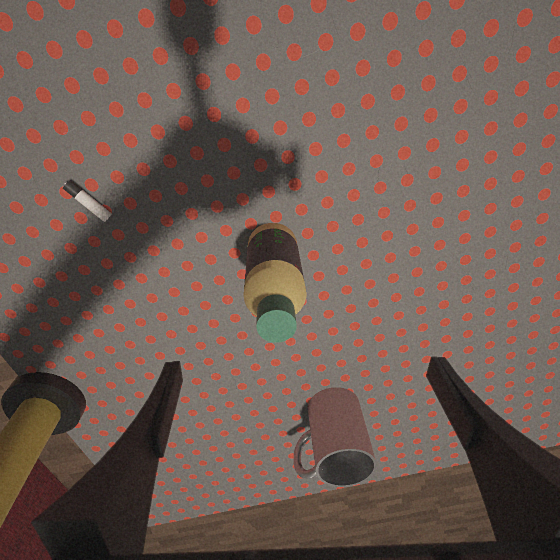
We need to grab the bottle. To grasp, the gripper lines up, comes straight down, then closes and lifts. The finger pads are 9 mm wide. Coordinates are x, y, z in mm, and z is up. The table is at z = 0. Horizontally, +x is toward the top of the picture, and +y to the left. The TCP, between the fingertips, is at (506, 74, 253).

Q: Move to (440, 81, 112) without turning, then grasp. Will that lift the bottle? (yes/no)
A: yes
